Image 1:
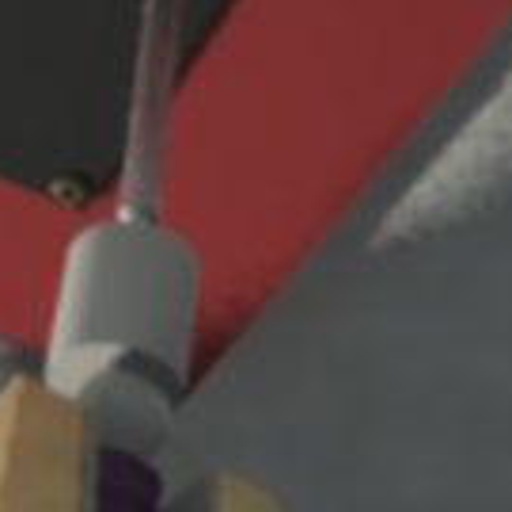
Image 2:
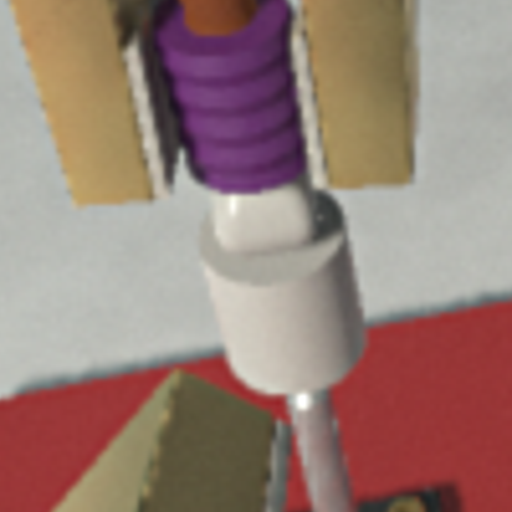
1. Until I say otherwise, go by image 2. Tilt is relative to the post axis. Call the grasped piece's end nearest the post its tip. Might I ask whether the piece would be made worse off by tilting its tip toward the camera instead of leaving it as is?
No
